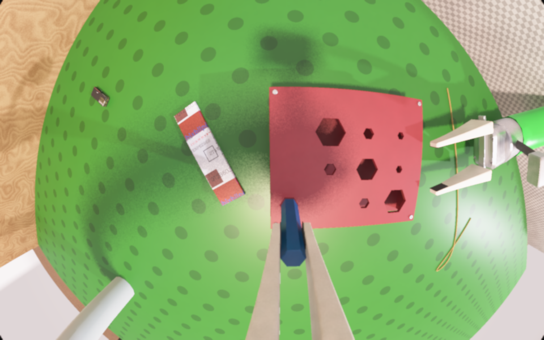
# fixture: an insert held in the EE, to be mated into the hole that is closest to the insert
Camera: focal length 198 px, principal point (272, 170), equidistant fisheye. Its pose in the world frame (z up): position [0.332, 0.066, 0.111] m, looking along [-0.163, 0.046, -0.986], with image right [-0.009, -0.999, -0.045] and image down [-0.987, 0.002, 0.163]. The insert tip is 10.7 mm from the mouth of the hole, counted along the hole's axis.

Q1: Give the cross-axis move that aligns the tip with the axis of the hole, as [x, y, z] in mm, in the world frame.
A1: [-3.9, 0.1, 0.0]
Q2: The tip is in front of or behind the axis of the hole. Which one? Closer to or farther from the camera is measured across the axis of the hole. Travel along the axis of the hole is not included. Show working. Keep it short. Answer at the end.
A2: Tip at (289, 205), hole at (288, 205)
Gap along the axis ≈ 10.7 mm
Pushed straight in, it lands at (288, 201)
Its miss has a component of 3.7 px toward the viewer
Scale that way ≈ 0.95 px/mm
Offset = 3.7 / 0.95 = 3.9 mm
Final answer: In front
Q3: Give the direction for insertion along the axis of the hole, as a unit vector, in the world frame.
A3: [0.00, 0.00, -1.00]
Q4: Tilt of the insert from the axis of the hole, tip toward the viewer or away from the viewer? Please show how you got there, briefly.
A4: Tip at (289, 205)
50 mm back along its center line: (291, 235)
If it were straight, that would be at (292, 229)
The difference has a component of 6.1 px away from the viewer
At about 1.25 px/mm, that's 6.1 / 1.25 = 4.9 mm
Its rear end leans asin(4.9 / 50) = 6° that way, so its tip points toward the viewer
Final answer: Toward
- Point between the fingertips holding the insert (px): (291, 228)
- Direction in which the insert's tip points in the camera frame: [0.05, -0.26, 0.96]
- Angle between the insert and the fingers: 8°
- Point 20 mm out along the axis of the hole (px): (289, 212)
